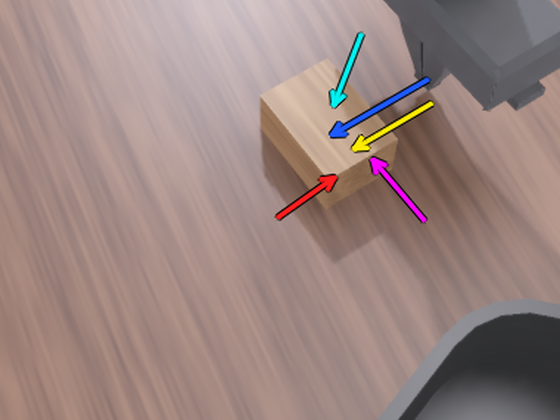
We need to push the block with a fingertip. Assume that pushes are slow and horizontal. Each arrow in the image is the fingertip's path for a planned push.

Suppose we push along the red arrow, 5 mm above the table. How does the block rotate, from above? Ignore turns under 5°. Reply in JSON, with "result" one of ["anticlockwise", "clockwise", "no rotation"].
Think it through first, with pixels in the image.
The push goes from [278, 216] to [334, 177].
In the image, it goes mostly right.
The center of mass is at [326, 132]. Projected to the push's height, it's at [325, 142].
The push's line passes below the center of mass.
Pushing right, below the center of mass, turns it counterclockwise.
Answer: {"result": "anticlockwise"}
